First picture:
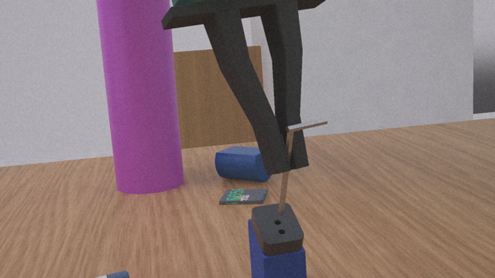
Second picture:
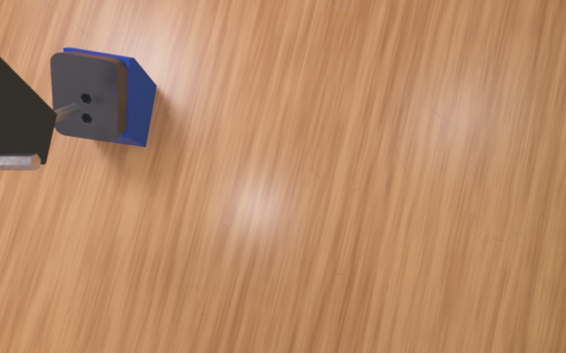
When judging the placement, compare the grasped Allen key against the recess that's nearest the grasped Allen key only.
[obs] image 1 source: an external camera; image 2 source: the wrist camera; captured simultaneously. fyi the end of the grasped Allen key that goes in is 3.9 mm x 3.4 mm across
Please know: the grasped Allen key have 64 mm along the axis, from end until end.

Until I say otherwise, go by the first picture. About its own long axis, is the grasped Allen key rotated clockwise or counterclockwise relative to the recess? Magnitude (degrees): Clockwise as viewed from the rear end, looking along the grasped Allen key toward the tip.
Counterclockwise, 9°
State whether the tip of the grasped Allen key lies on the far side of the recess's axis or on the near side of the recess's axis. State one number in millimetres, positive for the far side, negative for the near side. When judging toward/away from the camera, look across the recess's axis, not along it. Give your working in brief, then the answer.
The first picture: tip at (280, 213), recess at (277, 222)
The second picture: tip at (76, 107), recess at (85, 99)
Let g be the gap along the axis, d the offset away from the first picture's camera, and s the offset to the right in the first picture
s ≈ 1.3 mm
In the first picture it looks 5.1 mm out along the axis: 0.72 g + 0.69 d = 5.1
In the second picture it looks 4.2 mm out along the axis: 0.47 g - 0.68 d - 0.56 s = 4.2
Solving: g = 8.4 mm, d = -1.4 mm
Final answer: -1.4
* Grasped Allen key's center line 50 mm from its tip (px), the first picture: (288, 147)
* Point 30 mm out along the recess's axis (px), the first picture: (282, 184)
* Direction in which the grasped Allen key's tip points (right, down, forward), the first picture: [-0.05, 0.81, 0.59]
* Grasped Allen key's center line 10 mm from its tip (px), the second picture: (62, 113)
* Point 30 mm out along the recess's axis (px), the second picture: (41, 115)
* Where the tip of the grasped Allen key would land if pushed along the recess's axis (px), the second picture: (87, 103)
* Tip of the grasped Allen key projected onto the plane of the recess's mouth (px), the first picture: (279, 224)
